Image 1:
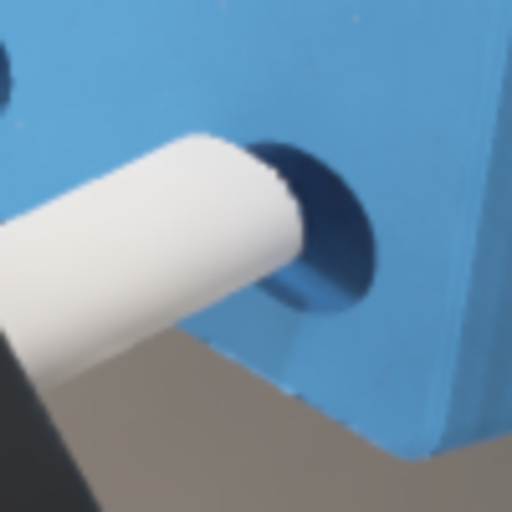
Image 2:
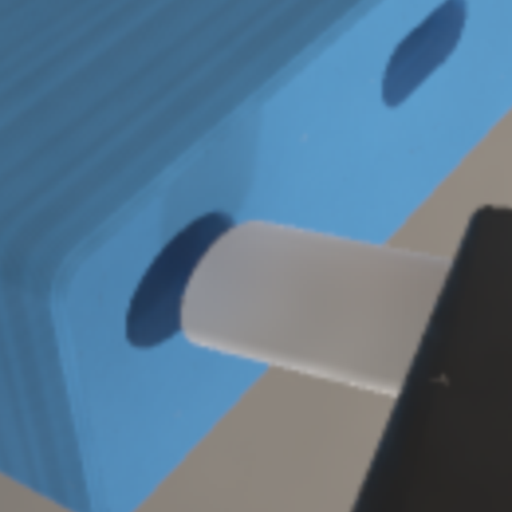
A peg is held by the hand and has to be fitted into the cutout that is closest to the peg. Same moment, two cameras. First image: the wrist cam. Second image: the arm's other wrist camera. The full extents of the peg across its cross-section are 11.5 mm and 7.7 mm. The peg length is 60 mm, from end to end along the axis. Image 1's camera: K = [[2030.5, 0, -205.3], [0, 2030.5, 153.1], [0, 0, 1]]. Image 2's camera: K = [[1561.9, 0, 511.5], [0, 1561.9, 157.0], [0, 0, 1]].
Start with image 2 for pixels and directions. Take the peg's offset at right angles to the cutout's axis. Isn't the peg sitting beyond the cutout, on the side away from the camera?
Yes

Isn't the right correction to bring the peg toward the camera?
Yes

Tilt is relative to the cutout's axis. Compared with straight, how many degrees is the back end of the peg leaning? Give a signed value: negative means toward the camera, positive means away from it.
-13°

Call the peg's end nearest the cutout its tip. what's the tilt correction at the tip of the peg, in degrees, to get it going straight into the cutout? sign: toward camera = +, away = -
+13°

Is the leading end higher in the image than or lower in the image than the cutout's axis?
Higher

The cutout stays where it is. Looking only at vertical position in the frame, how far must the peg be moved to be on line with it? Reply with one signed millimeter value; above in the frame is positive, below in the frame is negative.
-1.2 mm

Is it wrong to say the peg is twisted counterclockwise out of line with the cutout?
No

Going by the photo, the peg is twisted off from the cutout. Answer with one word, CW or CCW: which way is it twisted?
CCW

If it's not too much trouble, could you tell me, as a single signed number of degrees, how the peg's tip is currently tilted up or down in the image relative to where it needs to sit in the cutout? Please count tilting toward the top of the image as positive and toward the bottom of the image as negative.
-9°

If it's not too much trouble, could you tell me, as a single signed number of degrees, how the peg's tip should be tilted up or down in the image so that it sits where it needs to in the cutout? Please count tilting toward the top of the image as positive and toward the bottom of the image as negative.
+9°
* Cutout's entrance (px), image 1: (291, 227)
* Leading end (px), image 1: (241, 196)
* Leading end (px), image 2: (223, 280)
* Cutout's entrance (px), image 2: (183, 279)
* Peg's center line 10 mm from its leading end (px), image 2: (327, 304)
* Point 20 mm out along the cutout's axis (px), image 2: (410, 384)
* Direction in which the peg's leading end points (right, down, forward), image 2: [-0.85, -0.13, 0.51]
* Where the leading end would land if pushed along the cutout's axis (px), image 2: (204, 271)
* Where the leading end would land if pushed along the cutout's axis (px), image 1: (265, 192)

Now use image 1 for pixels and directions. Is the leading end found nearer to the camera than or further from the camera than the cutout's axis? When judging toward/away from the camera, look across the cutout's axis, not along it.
Further

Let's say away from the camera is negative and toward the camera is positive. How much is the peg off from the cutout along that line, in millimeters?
-1.6 mm
